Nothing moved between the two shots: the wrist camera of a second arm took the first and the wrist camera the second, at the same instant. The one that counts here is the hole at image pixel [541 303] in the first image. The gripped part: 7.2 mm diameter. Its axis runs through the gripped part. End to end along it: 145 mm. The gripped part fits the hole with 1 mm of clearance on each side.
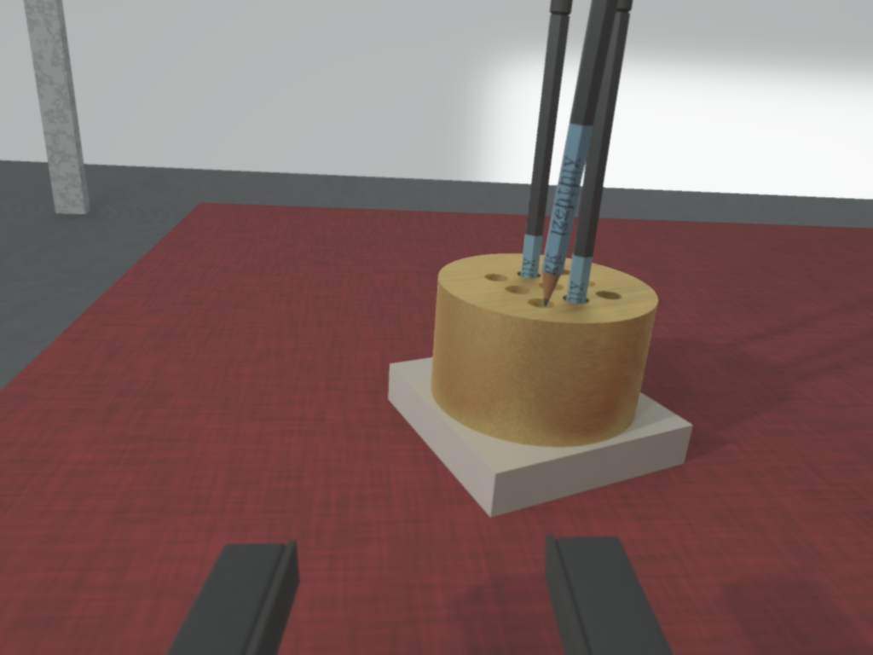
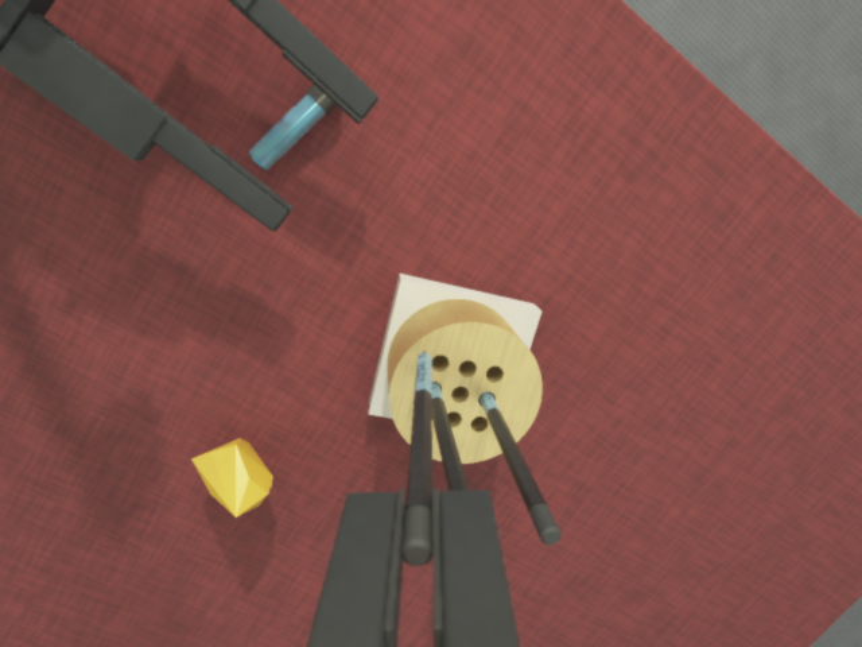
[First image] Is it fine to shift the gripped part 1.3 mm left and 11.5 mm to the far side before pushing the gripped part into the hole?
No. Tilt the gripped part's tail end 3 degrees left and 5 degrees to the far side, pivoting on its leading end. Then make that move, and slide it straight in.
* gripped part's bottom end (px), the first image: [545, 306]
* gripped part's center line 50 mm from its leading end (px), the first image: [576, 147]
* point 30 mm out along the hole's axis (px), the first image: [552, 214]
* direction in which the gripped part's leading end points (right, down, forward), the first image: [-0.10, 0.88, 0.46]
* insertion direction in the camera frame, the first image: [-0.06, 0.93, 0.37]
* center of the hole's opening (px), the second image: [440, 363]
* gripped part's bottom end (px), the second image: [424, 350]
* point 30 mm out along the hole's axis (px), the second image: [448, 388]
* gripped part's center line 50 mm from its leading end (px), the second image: [423, 390]
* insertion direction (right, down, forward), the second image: [-0.10, -0.30, 0.95]
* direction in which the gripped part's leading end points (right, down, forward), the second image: [0.00, -0.26, 0.97]
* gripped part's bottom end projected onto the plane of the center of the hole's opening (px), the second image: [423, 348]
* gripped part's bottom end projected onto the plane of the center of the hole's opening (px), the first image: [544, 315]
